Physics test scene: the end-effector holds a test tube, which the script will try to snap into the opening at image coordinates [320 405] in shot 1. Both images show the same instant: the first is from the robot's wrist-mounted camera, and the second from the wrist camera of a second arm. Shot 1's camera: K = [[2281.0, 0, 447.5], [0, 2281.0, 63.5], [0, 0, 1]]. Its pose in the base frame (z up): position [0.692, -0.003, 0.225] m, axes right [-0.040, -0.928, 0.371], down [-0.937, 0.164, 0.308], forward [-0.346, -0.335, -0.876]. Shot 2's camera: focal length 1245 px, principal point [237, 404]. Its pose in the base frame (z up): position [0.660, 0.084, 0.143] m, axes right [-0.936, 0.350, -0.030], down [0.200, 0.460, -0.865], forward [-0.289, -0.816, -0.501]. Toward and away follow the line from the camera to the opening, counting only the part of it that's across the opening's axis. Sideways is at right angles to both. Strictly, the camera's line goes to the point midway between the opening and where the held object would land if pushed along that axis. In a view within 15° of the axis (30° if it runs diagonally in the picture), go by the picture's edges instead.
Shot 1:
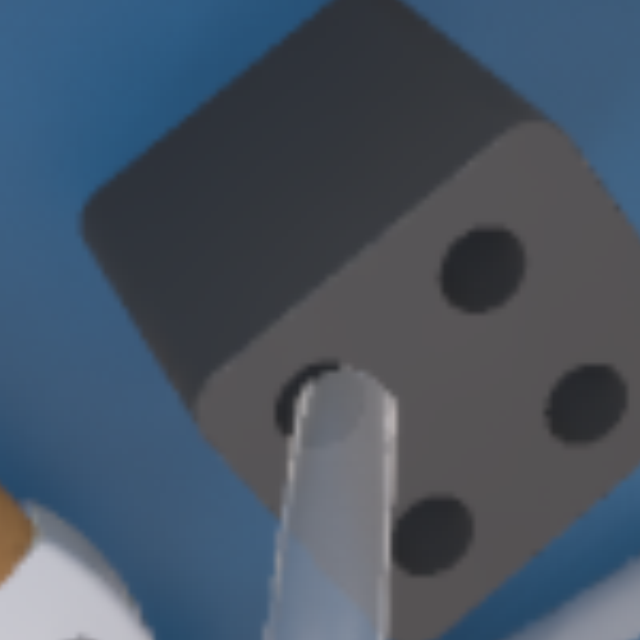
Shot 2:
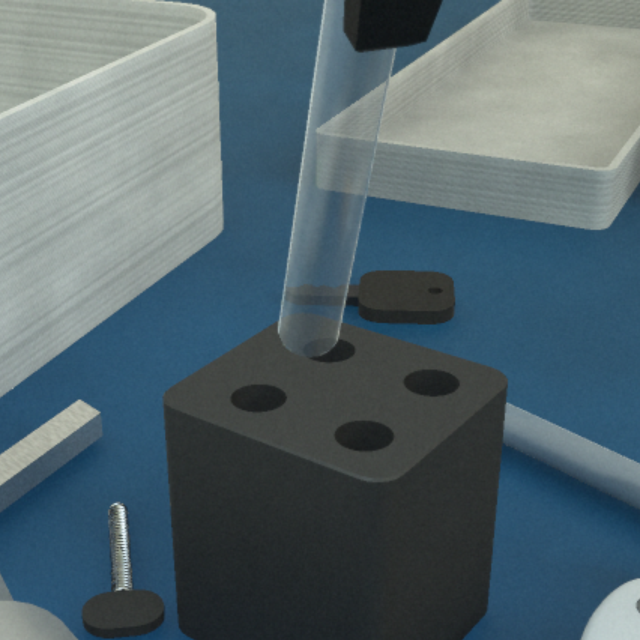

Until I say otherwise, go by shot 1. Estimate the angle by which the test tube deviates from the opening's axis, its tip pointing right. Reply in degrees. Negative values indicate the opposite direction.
18

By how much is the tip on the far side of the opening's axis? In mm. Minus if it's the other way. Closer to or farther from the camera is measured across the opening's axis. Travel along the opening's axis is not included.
-11.4

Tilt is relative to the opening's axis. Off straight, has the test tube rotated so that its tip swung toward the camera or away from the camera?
Away from the camera
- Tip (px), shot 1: [346, 409]
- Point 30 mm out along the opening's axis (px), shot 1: [440, 569]
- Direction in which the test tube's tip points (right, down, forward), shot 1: [0.00, -0.32, 0.95]
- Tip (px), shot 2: [307, 336]
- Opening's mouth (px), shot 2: [364, 435]
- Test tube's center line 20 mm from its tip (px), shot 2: [326, 226]
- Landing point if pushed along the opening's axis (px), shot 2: [307, 464]
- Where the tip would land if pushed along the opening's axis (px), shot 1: [271, 309]
